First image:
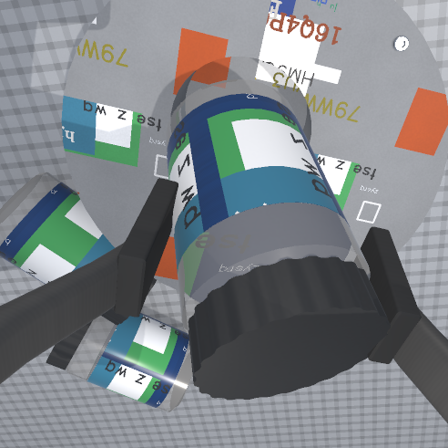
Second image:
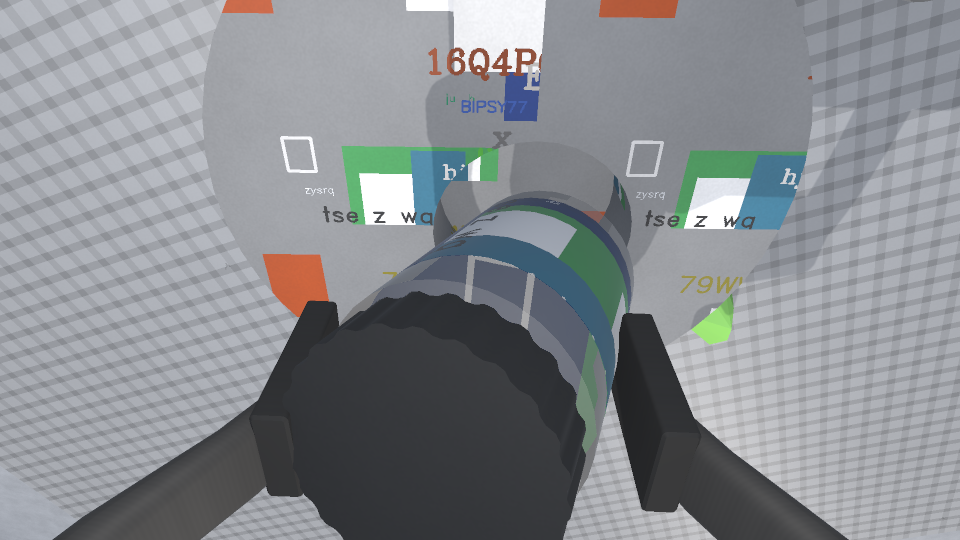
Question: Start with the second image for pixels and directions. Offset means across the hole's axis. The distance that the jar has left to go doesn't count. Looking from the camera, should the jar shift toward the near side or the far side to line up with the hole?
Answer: Near side
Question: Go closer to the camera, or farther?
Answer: Closer.
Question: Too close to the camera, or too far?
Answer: Too far.
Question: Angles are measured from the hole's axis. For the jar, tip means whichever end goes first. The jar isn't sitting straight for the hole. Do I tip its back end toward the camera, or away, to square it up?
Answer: Away
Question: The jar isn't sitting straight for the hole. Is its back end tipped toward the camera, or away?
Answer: Toward
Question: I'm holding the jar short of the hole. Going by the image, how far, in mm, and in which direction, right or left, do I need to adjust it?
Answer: 2.0 mm, left
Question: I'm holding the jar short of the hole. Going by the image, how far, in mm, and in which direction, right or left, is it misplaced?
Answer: 2.0 mm, right
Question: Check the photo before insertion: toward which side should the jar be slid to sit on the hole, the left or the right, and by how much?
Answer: The left, 2.0 mm
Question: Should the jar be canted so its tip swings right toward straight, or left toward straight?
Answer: Left
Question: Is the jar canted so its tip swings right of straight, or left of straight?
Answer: Right
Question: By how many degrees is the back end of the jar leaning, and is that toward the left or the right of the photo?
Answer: 16°, toward the left.
